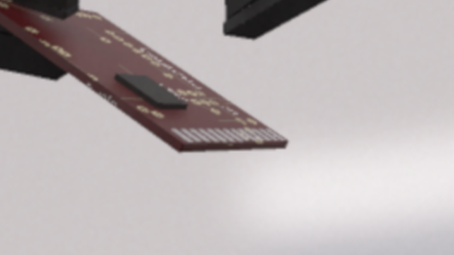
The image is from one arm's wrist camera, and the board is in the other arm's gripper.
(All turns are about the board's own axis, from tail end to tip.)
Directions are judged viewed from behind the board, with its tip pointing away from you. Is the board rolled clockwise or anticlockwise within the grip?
Anticlockwise
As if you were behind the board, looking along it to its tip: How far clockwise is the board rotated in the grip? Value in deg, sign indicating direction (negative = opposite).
-18.3
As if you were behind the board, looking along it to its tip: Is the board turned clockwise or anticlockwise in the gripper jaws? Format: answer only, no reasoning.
Anticlockwise
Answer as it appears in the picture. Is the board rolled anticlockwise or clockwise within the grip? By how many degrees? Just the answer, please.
Clockwise, 18.3 degrees
